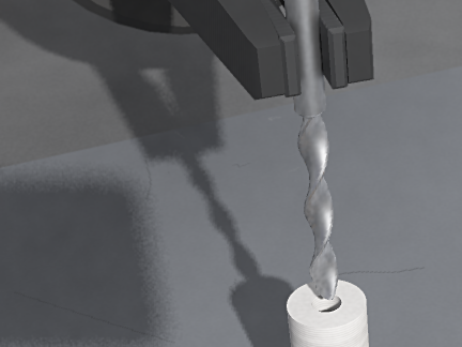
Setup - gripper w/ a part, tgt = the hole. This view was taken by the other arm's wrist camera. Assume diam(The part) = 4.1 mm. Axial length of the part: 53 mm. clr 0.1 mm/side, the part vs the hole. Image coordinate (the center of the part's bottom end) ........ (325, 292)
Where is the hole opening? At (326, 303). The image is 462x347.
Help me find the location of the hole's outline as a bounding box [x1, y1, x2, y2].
[311, 294, 341, 312]

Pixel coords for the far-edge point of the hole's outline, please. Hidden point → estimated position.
(325, 294)

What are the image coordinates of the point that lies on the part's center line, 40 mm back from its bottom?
(303, 33)

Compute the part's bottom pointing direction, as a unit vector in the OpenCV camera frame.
[0.05, 0.81, 0.58]

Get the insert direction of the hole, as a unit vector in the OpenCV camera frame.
[0.05, 0.81, 0.58]

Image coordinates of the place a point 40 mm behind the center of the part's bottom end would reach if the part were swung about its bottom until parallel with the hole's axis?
(303, 33)

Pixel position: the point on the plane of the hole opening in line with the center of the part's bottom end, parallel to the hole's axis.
(326, 303)

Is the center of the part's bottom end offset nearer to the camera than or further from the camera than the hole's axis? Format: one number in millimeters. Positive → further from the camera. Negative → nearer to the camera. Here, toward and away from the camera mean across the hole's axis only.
0

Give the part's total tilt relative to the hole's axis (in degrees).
0°
